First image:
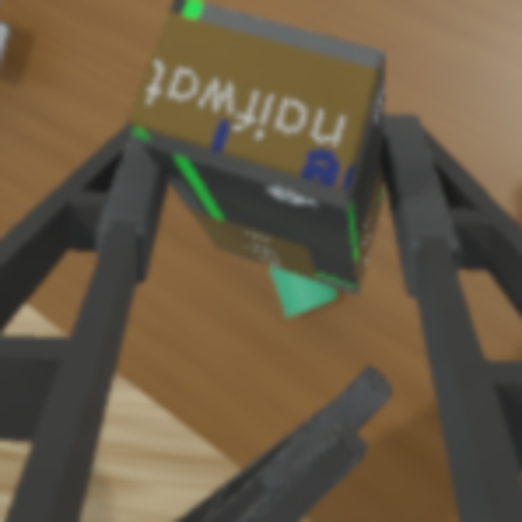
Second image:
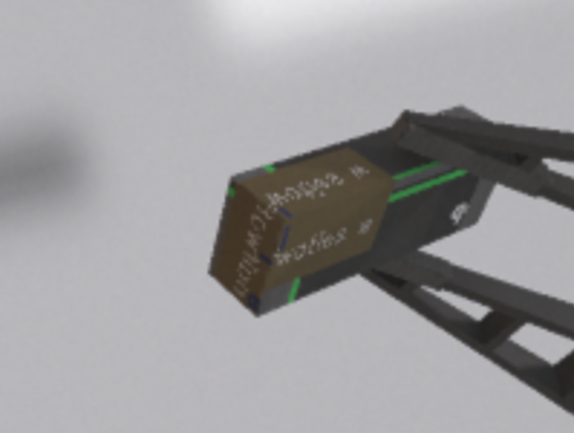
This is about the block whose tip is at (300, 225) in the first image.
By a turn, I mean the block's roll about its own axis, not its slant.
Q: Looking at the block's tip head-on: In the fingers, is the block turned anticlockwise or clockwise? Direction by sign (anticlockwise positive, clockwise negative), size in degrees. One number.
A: 16
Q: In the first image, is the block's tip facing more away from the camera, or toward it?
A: away
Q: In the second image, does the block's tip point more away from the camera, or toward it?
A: toward
